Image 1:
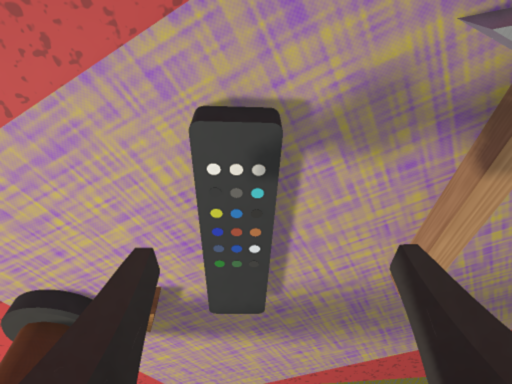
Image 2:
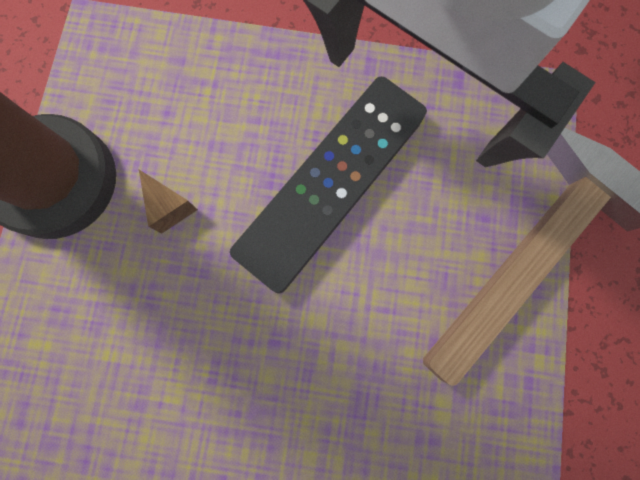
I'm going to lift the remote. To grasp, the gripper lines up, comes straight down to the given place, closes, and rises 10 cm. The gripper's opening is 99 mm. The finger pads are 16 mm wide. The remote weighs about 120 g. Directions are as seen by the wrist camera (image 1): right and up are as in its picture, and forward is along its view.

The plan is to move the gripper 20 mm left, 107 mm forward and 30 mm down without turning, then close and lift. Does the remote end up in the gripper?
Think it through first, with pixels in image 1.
Open fingertips: [176, 266] and [304, 264]
Their height above the table: 6 mm
Way in: clear.
The fingers overlap it by 13 mm from their tips.
Width at the pads: 45 mm
Once gripped, the pads press on it head-on.
Weight: about 120 g
Center of mass: [237, 234], 39 mm horizontally from the middle of where it's gripped
The pads can hold that.
Answer: Yes.
